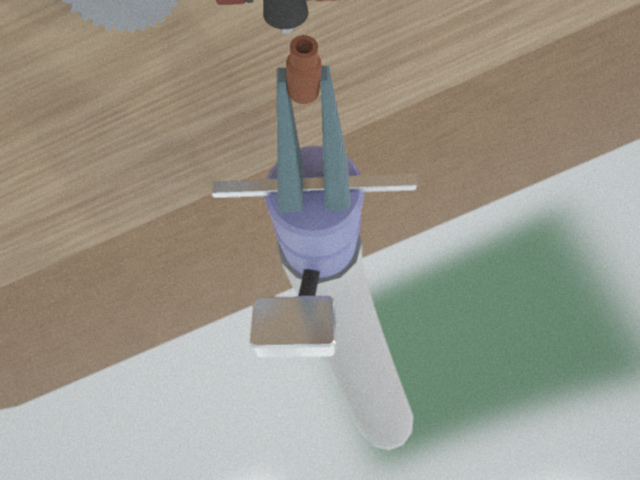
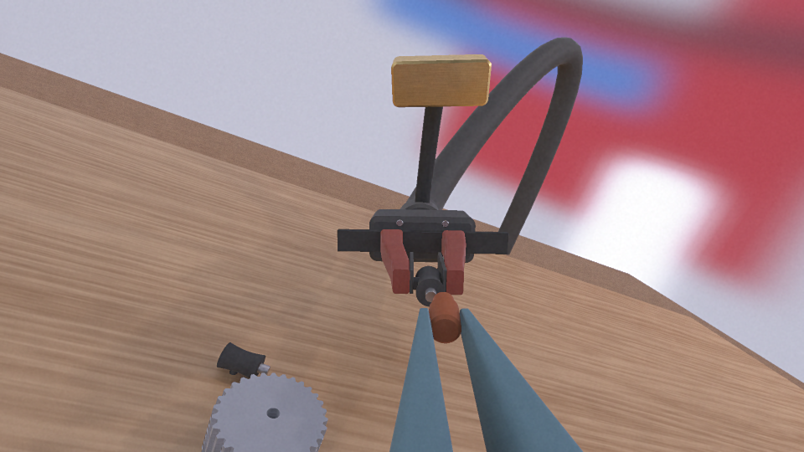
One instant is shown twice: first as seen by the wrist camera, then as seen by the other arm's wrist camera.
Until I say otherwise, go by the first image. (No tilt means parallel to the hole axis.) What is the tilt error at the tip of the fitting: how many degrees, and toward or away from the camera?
5° toward the camera

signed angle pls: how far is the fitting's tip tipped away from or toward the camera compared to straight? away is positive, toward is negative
-5°

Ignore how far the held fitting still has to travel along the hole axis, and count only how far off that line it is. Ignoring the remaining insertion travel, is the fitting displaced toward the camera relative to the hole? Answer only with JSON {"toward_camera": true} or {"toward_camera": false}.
{"toward_camera": false}

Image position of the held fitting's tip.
(287, 28)

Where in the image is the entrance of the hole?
(304, 46)

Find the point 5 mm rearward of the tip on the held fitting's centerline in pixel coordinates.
(285, 14)

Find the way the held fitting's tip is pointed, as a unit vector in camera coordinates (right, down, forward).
[0.02, 0.39, 0.92]

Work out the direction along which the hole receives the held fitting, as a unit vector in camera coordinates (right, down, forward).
[-0.04, 0.31, 0.95]

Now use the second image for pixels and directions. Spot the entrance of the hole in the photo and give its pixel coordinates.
(443, 301)

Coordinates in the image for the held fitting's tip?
(431, 296)

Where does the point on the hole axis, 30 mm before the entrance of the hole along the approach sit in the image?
(441, 275)

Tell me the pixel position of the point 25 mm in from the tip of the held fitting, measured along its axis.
(428, 279)

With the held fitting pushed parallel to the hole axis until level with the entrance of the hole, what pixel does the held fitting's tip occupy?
(431, 303)

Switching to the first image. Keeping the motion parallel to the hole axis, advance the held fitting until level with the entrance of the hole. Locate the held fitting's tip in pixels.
(287, 43)

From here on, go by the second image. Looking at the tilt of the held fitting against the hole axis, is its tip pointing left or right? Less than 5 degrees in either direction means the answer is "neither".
neither

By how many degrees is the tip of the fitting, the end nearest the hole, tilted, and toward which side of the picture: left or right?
4° to the right

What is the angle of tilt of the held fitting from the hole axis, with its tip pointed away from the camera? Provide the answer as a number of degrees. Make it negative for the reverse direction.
-5

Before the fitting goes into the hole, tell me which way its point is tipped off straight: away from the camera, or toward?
Toward
